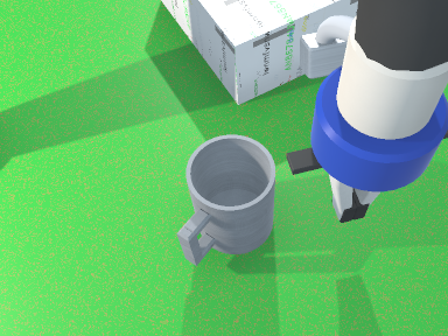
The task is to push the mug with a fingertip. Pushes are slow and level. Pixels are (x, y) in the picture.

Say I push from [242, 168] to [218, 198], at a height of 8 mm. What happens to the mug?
It slides, and turns counterclockwise by about 30° (seen from above).
